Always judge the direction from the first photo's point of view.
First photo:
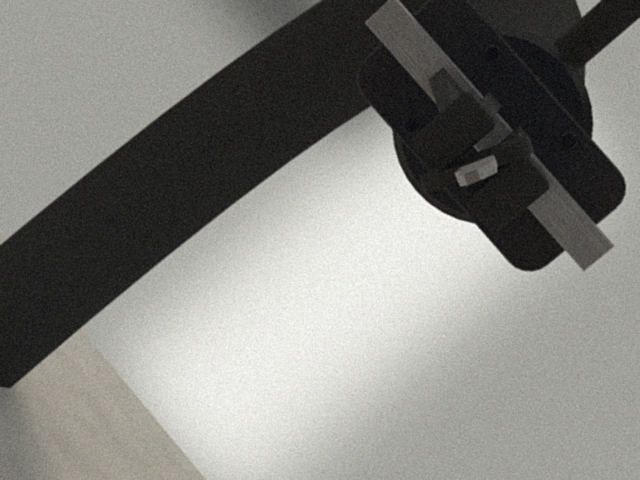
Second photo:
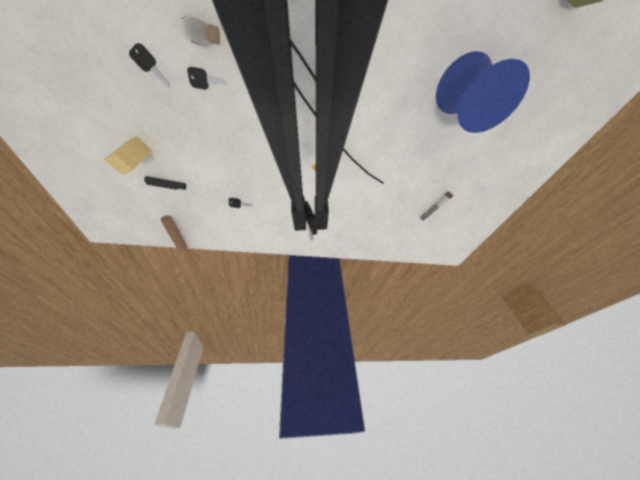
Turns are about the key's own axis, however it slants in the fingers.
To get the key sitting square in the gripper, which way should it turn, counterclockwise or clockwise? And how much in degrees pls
19.8° counterclockwise
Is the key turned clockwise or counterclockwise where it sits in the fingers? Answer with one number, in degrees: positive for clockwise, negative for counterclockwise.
+19.8
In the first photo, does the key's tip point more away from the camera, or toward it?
toward
